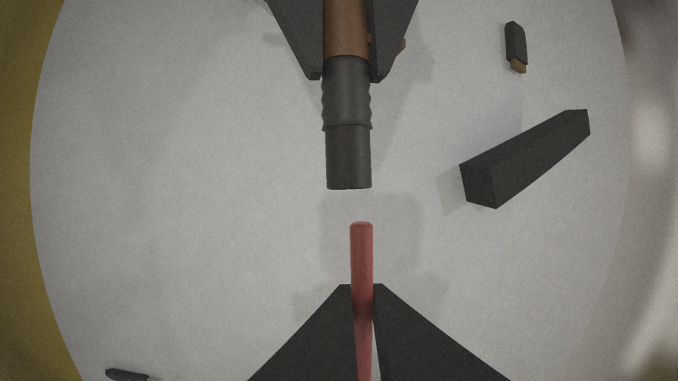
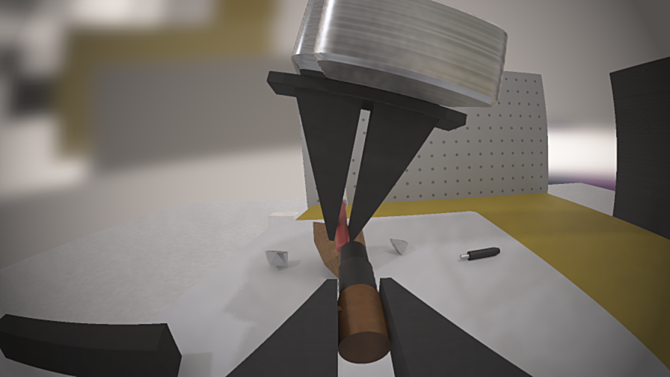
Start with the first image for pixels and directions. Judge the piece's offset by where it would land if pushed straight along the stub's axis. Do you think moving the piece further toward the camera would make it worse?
Yes
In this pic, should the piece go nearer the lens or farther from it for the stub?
Farther
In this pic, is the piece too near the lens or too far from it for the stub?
Too near
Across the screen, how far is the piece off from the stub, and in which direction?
2 mm to the left
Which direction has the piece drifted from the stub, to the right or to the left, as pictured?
It has drifted to the left.
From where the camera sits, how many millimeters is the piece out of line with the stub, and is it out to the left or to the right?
2 mm, to the left
